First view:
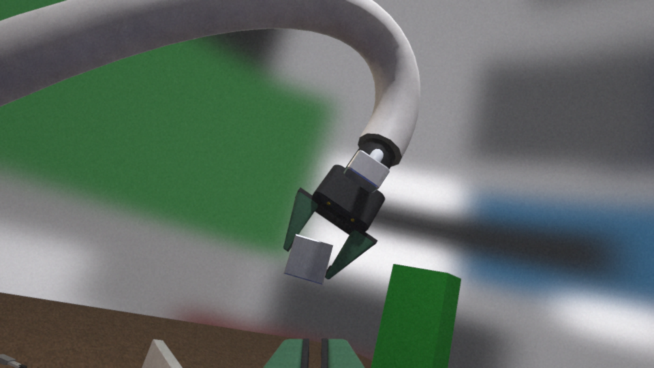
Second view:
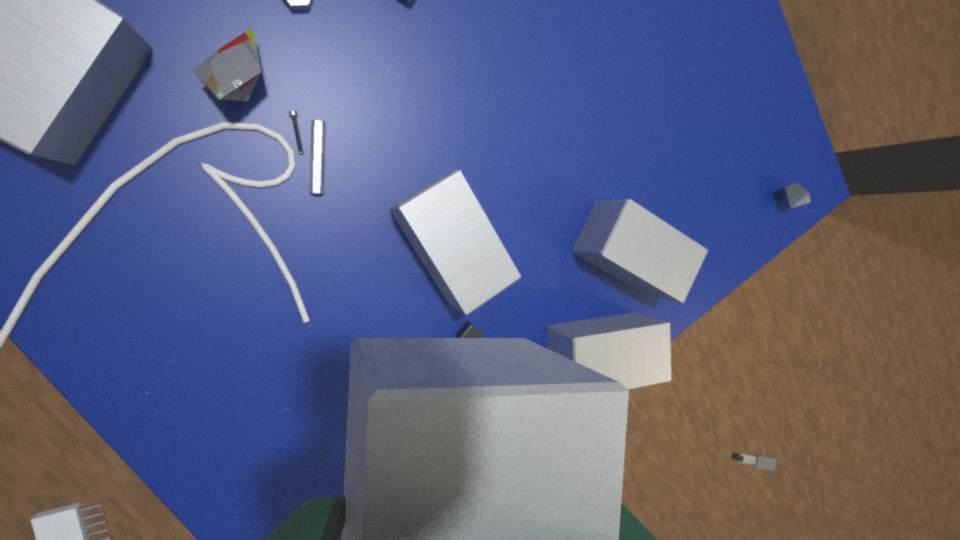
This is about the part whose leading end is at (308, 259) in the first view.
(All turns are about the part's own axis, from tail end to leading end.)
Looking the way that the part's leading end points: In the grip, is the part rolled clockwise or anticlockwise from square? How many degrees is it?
Clockwise, 18.1 deg
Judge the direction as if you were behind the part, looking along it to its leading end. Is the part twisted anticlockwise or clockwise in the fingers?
Clockwise
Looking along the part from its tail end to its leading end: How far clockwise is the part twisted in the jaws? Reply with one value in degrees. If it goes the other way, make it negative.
18.1
